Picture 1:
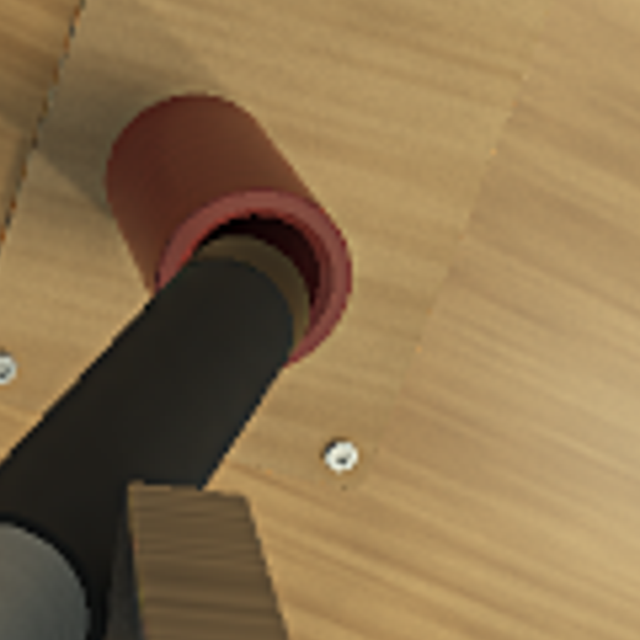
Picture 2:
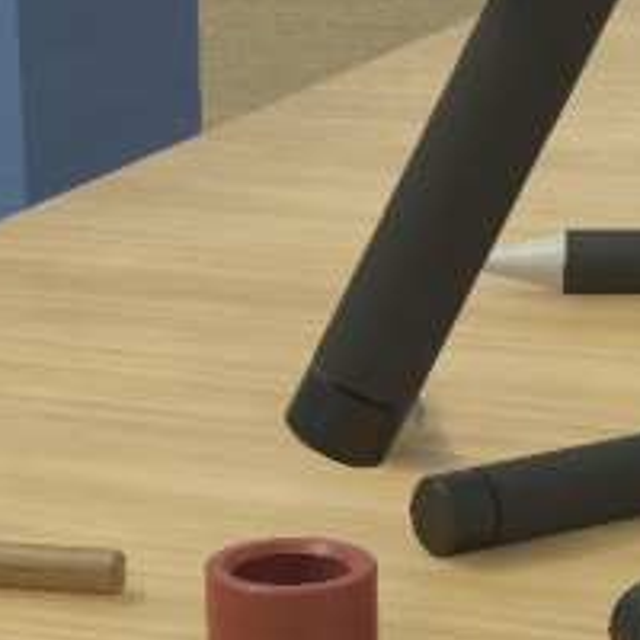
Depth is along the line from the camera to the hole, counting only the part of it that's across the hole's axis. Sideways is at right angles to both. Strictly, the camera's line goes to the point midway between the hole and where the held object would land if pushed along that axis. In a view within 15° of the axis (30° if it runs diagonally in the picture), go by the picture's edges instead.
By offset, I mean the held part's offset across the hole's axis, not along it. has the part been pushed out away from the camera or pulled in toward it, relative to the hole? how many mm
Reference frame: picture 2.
pulled in toward the camera, 5.5 mm
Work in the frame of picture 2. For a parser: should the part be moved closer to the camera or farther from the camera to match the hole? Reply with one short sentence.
It should be moved farther from the camera.
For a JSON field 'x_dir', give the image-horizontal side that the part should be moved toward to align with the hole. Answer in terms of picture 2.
left
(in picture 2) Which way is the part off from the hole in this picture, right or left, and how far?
Right, 6.0 mm
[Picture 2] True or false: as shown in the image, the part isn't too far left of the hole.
True
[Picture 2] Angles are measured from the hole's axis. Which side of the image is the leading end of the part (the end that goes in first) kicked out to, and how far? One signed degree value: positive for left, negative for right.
26°
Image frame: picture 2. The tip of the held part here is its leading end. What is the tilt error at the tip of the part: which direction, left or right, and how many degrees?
Left, 26°
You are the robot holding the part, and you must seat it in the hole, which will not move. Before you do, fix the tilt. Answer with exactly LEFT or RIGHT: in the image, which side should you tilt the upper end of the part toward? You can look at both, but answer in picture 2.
LEFT
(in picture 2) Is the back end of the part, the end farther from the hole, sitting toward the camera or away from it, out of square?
Toward the camera
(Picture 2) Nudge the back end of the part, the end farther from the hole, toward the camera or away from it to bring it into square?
Away from it
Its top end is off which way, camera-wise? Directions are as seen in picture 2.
Toward the camera.
